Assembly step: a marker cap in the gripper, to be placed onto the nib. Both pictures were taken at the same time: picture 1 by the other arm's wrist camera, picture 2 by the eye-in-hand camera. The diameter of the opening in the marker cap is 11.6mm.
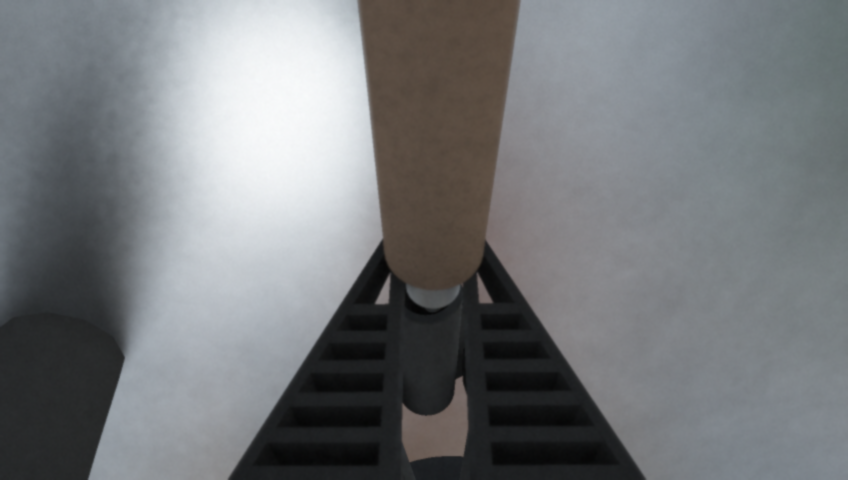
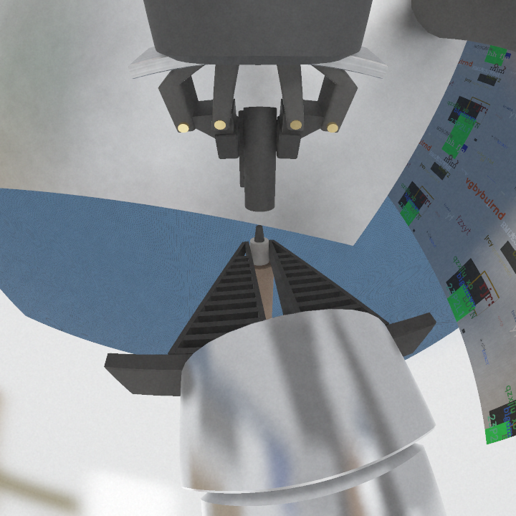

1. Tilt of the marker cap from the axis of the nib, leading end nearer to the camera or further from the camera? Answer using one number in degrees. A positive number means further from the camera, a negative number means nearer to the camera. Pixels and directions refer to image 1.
3
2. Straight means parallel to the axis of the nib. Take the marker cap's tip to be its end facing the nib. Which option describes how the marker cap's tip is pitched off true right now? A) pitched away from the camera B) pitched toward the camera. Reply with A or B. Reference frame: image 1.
A
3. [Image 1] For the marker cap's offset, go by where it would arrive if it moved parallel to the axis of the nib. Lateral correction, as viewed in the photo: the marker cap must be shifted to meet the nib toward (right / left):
Right
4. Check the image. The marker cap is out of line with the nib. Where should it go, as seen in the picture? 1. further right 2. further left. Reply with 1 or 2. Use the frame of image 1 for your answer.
1
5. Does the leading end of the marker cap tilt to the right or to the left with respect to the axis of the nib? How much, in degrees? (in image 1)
0°
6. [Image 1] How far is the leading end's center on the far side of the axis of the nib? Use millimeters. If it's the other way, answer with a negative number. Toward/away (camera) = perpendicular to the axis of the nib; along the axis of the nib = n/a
7.3
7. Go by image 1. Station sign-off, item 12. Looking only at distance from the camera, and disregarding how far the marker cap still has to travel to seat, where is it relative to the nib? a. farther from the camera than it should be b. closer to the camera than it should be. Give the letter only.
a
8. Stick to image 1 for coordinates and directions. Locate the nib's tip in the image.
[432, 304]
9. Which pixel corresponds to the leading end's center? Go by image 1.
[426, 291]
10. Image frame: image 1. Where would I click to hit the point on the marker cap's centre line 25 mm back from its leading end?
[426, 345]
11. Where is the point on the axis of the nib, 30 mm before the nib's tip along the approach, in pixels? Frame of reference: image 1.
[431, 363]
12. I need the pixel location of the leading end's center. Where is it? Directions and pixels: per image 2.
[259, 206]
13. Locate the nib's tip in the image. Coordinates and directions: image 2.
[259, 226]
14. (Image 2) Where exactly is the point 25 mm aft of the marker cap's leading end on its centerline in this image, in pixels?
[259, 159]
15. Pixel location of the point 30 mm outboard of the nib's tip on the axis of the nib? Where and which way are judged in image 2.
[259, 167]
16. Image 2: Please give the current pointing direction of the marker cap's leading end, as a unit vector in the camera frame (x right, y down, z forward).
[0.00, 0.84, 0.54]
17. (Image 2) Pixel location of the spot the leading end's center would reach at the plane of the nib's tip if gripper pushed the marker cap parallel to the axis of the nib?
[259, 221]
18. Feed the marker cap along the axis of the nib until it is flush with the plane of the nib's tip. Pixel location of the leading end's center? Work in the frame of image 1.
[426, 271]
